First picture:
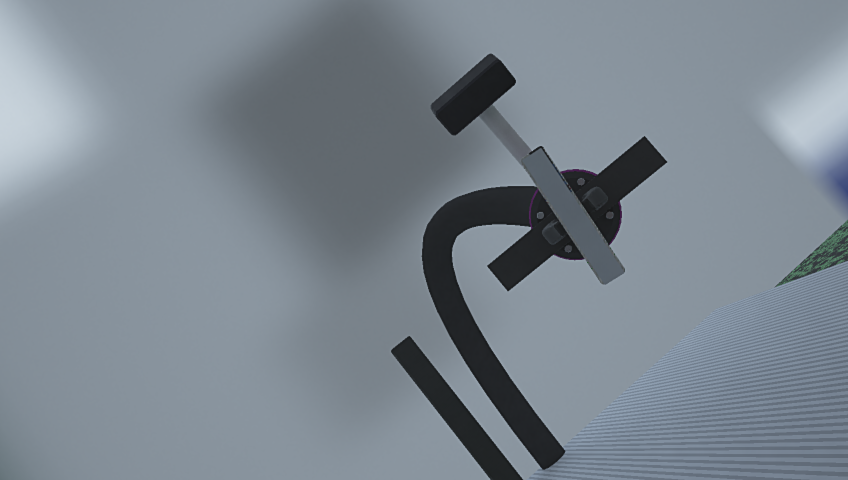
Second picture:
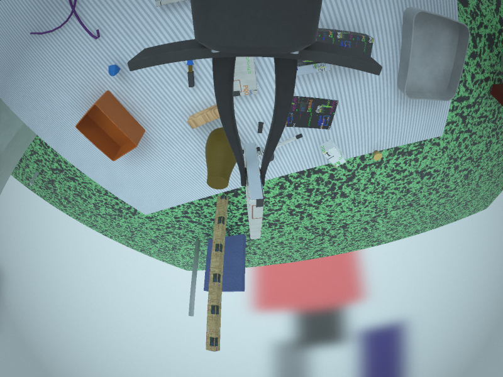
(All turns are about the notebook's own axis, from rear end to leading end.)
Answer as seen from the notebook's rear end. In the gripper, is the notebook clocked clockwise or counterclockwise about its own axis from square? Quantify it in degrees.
counterclockwise, 7 deg
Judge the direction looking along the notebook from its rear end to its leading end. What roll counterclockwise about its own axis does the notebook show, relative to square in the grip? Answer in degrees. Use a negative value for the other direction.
7
